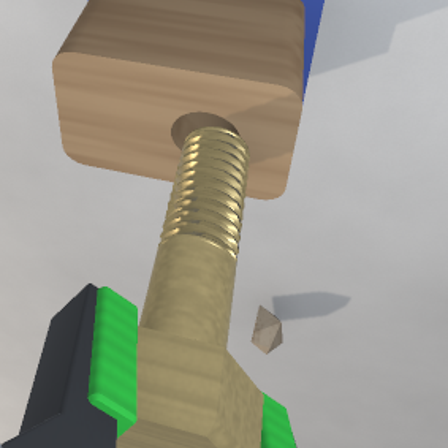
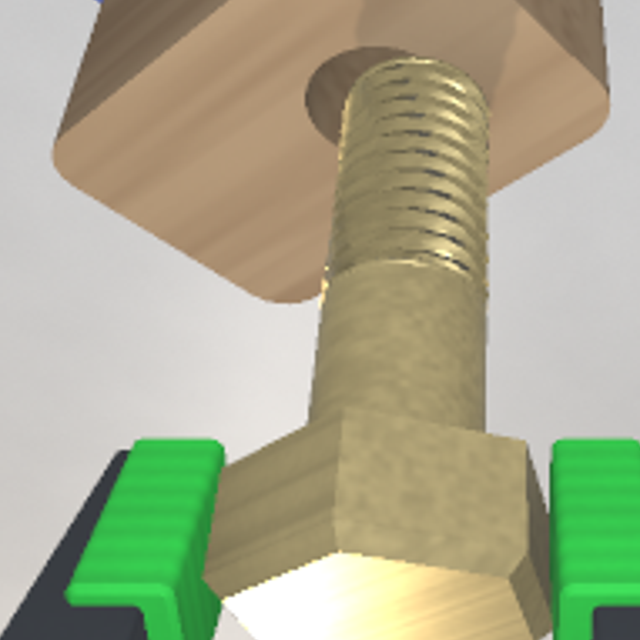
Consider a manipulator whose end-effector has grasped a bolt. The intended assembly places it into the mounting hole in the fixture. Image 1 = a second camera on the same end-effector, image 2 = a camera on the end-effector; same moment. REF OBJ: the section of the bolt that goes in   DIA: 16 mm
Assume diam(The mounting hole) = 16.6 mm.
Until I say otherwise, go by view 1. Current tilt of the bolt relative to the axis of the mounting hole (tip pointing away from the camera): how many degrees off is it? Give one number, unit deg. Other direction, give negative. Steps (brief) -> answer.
If it were straight, the bolt would be seen about 49° from end-on
It's seen about 49° from end-on
Its back end leans 49 - 49 = 0°
Final answer: 0

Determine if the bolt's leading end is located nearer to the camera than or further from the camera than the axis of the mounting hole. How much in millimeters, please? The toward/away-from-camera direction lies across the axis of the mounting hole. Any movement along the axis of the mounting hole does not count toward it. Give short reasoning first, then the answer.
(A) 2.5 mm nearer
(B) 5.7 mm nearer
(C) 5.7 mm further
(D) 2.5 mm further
View 1: tip at (216, 148), mounting hole at (205, 137)
View 2: tip at (417, 108), mounting hole at (381, 105)
Let g be the gap along the axis, d the offset away from view 1's camera, and s the offset to the right in view 1
s ≈ 3.0 mm
In view 1 it looks 1.8 mm out along the axis: 0.75 g + 0.66 d - 0.01 s = 1.8
In view 2 it looks 3.9 mm across the axis (right is positive): 0.7 d + 0.72 s = 3.9
Solving: g = 0.3 mm, d = 2.5 mm
Final answer: D

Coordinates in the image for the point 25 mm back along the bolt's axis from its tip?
(199, 245)

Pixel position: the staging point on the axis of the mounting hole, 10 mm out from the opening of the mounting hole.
(198, 172)

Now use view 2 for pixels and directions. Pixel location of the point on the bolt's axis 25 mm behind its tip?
(406, 286)

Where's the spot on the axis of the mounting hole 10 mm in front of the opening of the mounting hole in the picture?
(375, 171)

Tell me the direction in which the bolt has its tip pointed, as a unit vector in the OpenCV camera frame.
[0.00, -0.78, 0.62]

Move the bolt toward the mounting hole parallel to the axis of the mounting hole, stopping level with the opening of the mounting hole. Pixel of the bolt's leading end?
(417, 107)

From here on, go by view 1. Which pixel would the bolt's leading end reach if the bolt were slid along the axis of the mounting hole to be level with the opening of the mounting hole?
(216, 147)
